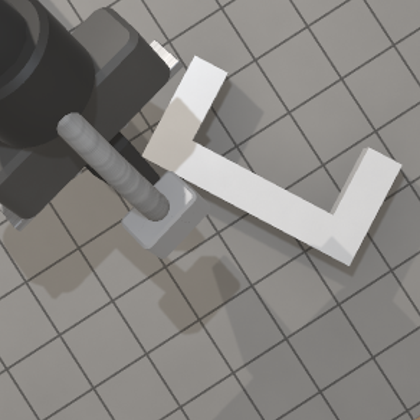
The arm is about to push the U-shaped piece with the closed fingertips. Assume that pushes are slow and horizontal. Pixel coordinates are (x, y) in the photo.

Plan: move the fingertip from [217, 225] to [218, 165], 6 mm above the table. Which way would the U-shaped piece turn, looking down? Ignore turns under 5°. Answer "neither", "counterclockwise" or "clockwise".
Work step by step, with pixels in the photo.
In the photo, it goes mostly up.
The center of mass is at [263, 174].
The push's line passes left of the center of mass.
Pushing up, left of the center of mass, turns it clockwise.
Answer: clockwise
